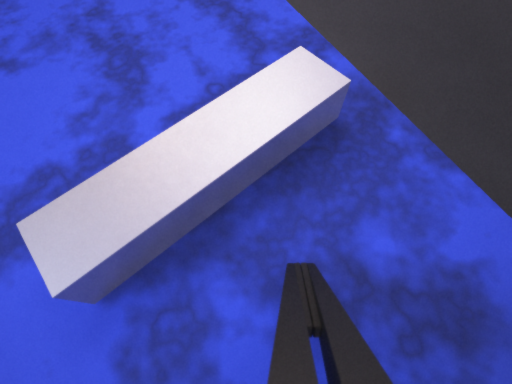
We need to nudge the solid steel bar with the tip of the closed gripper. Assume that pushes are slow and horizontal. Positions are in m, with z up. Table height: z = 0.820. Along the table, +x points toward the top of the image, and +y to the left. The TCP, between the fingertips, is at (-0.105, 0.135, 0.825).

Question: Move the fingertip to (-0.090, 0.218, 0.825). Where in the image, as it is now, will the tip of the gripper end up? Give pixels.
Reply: (101, 231)

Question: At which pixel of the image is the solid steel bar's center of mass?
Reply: (209, 159)

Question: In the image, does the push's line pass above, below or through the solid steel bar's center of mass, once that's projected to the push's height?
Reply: Below it

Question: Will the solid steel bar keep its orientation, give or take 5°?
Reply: No.
